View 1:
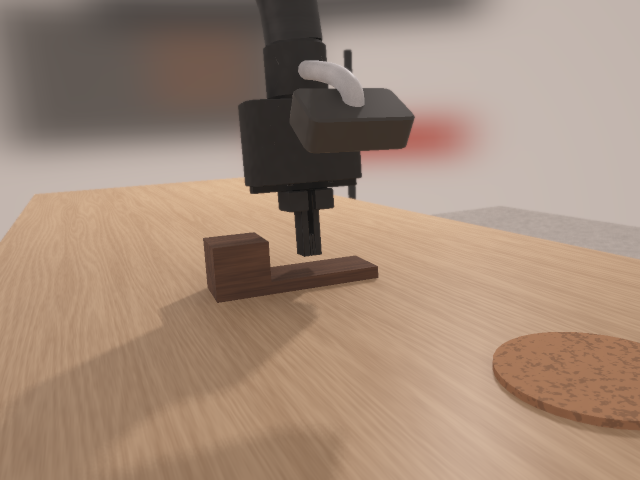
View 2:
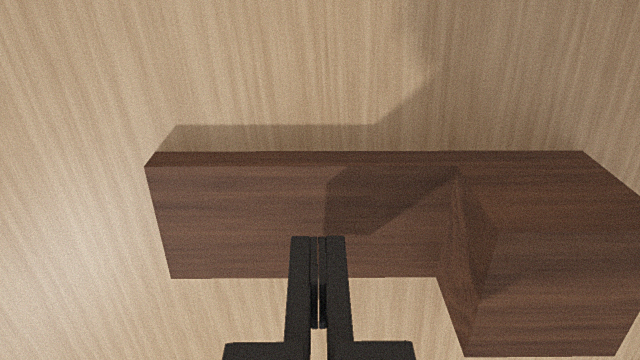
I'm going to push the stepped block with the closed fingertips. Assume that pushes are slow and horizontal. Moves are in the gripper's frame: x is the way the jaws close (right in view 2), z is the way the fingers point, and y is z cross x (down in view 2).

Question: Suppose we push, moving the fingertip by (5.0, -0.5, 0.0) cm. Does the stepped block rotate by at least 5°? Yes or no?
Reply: No
